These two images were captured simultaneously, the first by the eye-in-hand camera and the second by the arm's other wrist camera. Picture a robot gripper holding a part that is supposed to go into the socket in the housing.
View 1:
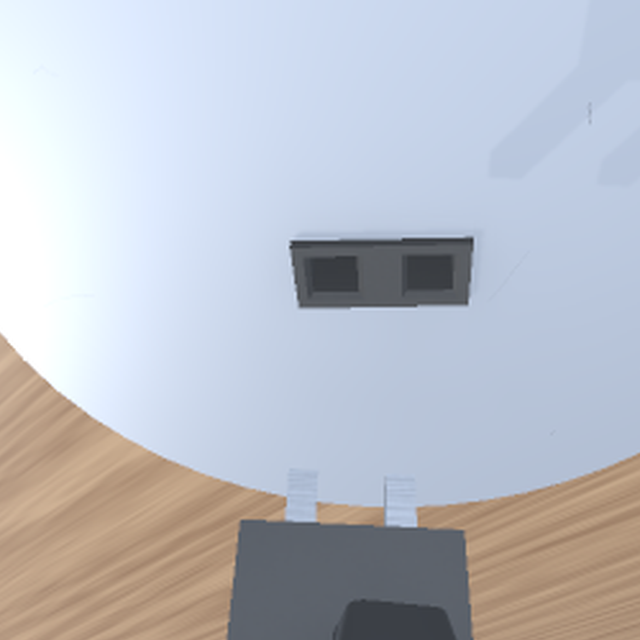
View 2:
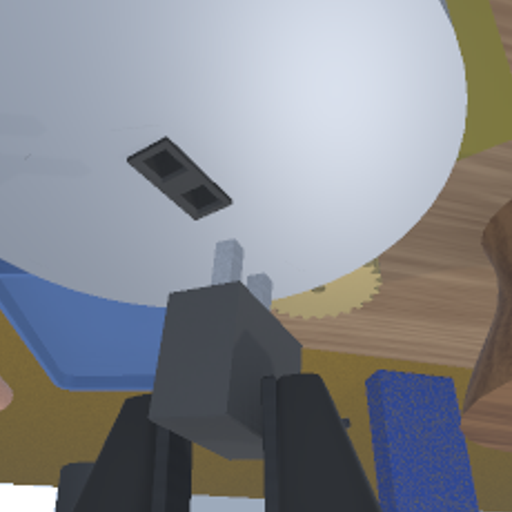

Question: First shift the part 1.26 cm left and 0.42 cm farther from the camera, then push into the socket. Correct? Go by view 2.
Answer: Not yet. Swing the part's rear end 5° right and 4° closer to the camera, pivoting on its tip. Twist it 6° counterclockwise, as seen from its rear end. Then make that move, and guide it straight in.
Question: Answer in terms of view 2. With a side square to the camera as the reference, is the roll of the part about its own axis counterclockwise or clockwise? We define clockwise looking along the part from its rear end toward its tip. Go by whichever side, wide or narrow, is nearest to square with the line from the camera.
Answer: counterclockwise
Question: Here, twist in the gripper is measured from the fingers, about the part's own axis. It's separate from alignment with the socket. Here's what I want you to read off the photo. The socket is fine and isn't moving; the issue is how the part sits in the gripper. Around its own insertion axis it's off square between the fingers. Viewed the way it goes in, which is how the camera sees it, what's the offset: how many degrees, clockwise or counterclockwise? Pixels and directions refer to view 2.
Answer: 9 degrees counterclockwise
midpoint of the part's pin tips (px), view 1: [351, 481]
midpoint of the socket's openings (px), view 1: [382, 277]
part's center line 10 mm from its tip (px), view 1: [350, 546]
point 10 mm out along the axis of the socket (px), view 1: [382, 338]
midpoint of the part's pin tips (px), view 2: [245, 263]
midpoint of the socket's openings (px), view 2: [182, 184]
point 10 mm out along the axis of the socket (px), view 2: [179, 222]
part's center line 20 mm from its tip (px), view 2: [235, 365]
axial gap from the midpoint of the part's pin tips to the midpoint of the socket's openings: 2.20 cm
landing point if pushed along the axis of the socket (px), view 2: [244, 172]
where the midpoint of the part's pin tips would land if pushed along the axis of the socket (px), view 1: [353, 347]
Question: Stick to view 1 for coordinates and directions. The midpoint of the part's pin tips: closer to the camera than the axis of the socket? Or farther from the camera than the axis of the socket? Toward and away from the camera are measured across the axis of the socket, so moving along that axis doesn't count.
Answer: farther
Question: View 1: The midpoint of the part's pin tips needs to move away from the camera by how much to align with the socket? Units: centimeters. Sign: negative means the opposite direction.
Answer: -1.28
